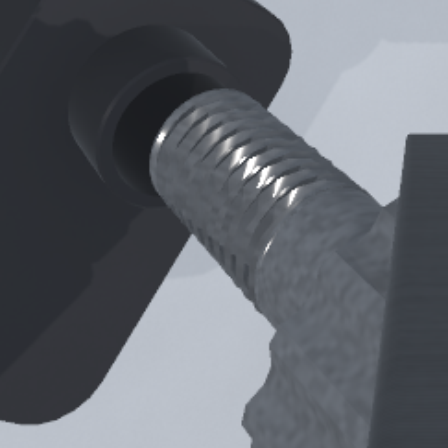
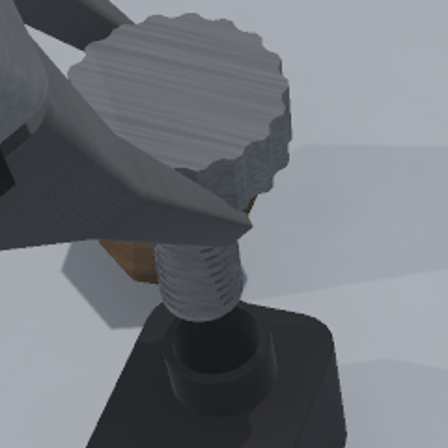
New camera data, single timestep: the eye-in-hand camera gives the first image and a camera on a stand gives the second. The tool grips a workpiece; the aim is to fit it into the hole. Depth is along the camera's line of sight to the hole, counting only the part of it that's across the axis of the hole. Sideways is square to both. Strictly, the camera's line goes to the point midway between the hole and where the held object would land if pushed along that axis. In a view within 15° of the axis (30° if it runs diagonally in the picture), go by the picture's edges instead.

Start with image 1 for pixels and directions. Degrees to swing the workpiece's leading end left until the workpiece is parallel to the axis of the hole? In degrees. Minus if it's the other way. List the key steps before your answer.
Leading end at [208, 147]
30 mm back along its center line: [349, 285]
If it were straight, that would be at [335, 287]
The difference has a component of 11.9 px right
At about 10.78 px/mm, that's 11.9 / 10.78 = 1.1 mm
Its rear end leans asin(1.1 / 30) = 2° that way, so its leading end points left
Answer: -2
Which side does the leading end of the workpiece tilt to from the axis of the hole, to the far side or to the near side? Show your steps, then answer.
If it were straight, the workpiece would be seen about 37° from end-on
It's seen about 39° from end-on
Its rear end leans 39 - 37 = 2° to the far side, so its leading end points to the near side
Answer: near side
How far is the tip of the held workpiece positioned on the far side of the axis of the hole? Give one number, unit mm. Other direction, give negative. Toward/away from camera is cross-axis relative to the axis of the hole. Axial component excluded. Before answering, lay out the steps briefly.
Image 1: leading end at [208, 147], hole at [177, 134]
Image 2: leading end at [202, 291], hole at [216, 338]
Let g be the gap along the axis, d the offset away from image 1's camera, and s the offset to the right in image 1
s ≈ 1.8 mm
In image 1 it looks 3.6 mm out along the axis: 0.58 g + 0.82 d - 0.01 s = 3.6
In image 2 it looks 9.6 mm out along the axis: 0.61 g - 0.61 d + 0.51 s = 9.6
Solving: g = 10.9 mm, d = -3.3 mm
Answer: -3.3
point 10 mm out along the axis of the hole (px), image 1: [208, 171]
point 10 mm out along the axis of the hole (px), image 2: [209, 308]
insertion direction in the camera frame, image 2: [-0.04, 0.63, 0.77]
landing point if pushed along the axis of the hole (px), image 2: [209, 325]
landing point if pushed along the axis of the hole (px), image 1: [173, 109]
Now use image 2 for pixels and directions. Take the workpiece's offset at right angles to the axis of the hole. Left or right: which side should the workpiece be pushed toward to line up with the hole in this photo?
right
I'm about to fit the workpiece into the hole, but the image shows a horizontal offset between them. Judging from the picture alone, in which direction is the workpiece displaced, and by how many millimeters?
Left, 0.8 mm.
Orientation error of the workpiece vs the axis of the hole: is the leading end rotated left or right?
left
